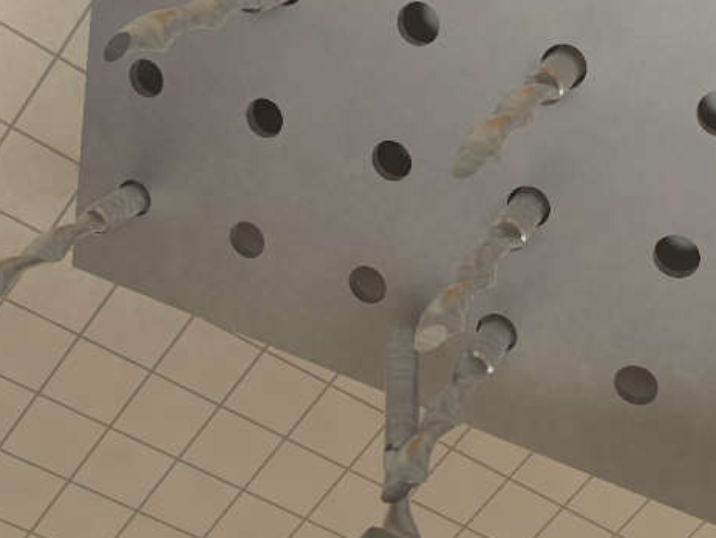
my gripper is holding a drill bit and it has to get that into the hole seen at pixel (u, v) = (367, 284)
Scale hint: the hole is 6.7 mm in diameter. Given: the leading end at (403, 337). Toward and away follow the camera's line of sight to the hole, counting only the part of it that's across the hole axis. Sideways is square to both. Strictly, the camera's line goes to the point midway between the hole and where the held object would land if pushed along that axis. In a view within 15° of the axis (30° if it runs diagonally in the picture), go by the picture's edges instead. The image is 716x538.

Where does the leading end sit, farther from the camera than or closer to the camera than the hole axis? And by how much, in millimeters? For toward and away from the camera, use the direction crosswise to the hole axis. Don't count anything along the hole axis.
0.2 mm farther
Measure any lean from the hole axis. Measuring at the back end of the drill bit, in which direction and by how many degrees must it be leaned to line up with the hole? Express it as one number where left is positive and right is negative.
+24°
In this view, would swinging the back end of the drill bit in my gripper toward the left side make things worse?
No
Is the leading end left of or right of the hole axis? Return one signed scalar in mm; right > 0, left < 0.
9.8
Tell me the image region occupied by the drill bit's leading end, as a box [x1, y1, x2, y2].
[390, 326, 416, 347]
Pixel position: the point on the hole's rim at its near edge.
(378, 271)
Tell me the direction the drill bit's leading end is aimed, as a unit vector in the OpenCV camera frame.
[0.00, -0.48, 0.88]
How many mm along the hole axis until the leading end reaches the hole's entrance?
3.8 mm
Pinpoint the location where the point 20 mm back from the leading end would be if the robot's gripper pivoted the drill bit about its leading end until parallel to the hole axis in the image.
(351, 402)
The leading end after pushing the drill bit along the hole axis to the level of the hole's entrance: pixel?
(411, 326)
